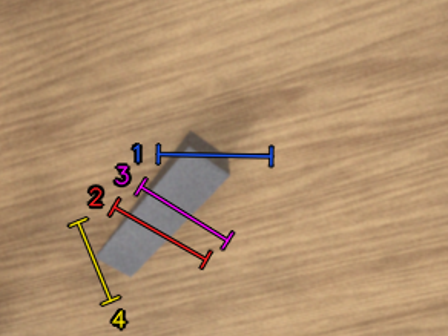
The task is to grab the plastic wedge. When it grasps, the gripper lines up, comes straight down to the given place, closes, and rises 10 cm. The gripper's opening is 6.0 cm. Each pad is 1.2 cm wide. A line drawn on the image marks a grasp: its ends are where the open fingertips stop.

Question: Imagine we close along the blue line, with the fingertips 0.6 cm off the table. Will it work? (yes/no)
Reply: no
